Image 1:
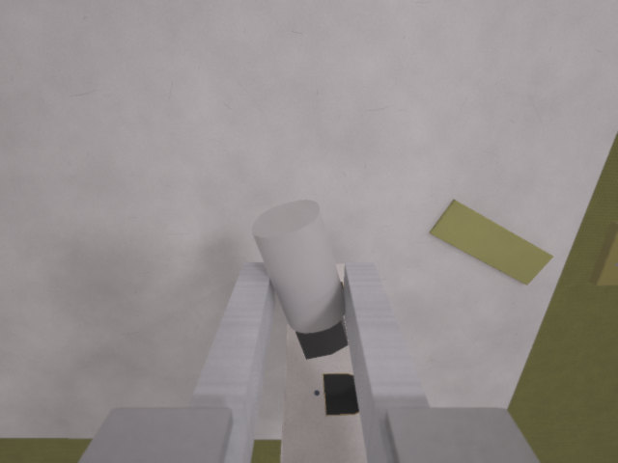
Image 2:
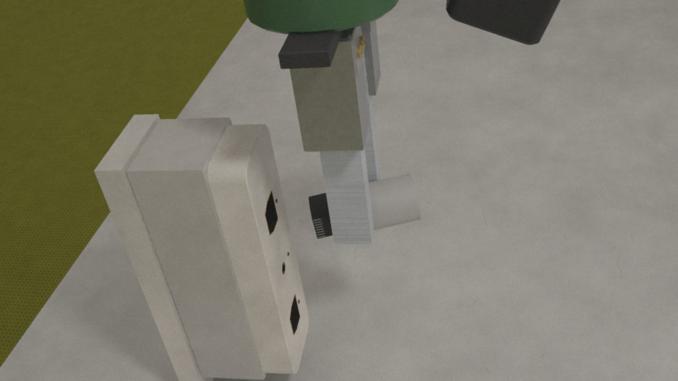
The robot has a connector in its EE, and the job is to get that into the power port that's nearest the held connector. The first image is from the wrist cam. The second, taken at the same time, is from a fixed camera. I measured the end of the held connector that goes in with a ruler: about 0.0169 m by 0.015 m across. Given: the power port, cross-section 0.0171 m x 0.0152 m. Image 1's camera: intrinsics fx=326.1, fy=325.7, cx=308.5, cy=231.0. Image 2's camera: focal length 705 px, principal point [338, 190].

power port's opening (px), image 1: [345, 392]
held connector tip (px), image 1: [326, 337]
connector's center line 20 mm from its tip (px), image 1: [311, 294]
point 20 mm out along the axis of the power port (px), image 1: [348, 348]
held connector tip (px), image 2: [313, 219]
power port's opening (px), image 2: [271, 214]
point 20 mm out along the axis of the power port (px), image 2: [313, 214]
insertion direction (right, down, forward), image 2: [-0.98, 0.01, 0.19]
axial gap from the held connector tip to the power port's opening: 17.6 mm
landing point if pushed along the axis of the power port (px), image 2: [277, 219]
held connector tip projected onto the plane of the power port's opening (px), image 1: [325, 373]

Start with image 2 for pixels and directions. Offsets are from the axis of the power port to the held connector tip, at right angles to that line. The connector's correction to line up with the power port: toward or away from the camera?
Toward

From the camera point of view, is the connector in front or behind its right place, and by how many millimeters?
Behind, 10.7 mm

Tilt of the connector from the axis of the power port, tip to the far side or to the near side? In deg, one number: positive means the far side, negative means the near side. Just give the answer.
-9

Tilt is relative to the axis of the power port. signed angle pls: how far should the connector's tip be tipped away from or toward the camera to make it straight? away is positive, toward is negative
+9°

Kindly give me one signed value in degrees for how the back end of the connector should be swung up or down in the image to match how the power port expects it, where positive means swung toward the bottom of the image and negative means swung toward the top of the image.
+13°
